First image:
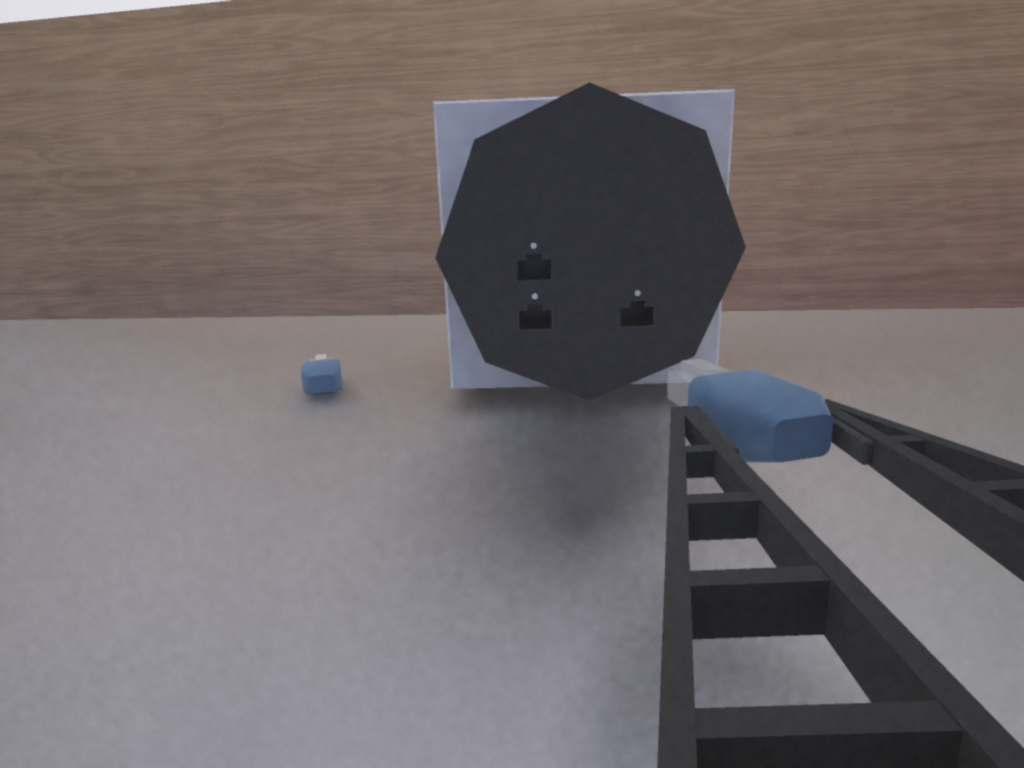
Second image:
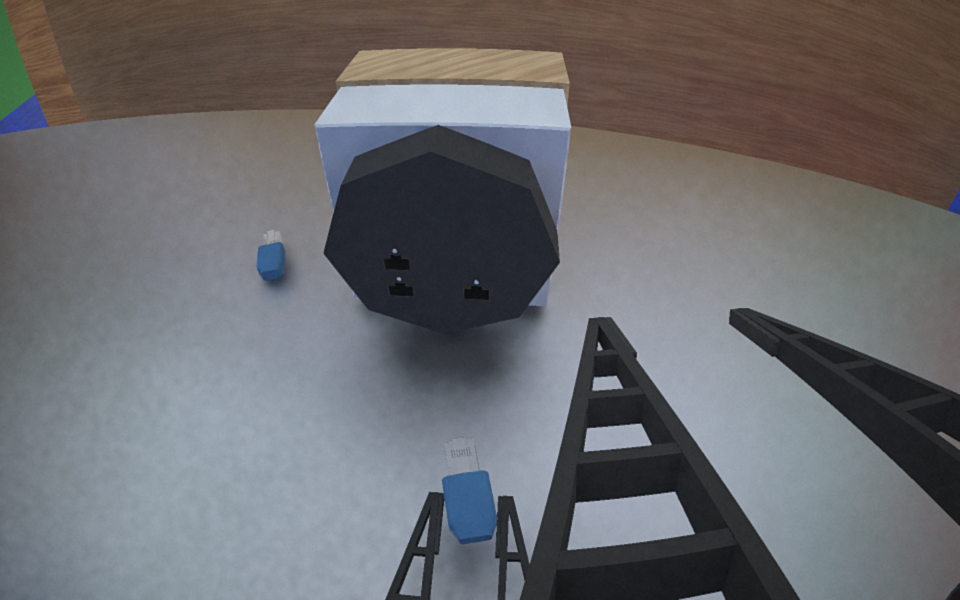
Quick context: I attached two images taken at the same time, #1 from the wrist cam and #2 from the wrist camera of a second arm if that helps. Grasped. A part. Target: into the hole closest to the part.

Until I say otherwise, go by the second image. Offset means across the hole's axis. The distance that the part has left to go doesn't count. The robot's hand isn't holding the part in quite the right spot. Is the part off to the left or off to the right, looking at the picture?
It's off to the left.
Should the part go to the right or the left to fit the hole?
It should go to the right.
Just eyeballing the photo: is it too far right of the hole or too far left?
It's too far left.
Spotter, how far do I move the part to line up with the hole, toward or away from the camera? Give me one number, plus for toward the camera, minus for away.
+3.5 mm
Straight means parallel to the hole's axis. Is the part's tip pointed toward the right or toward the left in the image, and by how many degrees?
Toward the left, 13.0°
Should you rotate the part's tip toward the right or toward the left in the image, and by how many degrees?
Toward the right, 13.0°
